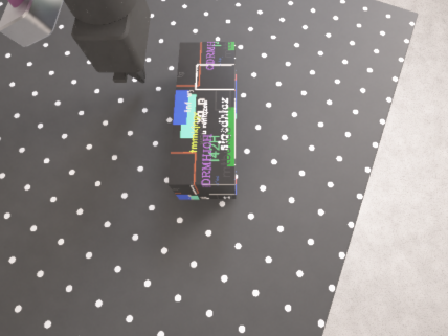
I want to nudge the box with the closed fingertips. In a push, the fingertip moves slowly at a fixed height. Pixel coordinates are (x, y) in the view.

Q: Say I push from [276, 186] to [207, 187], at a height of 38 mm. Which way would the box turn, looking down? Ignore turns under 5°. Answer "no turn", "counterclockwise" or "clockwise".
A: clockwise
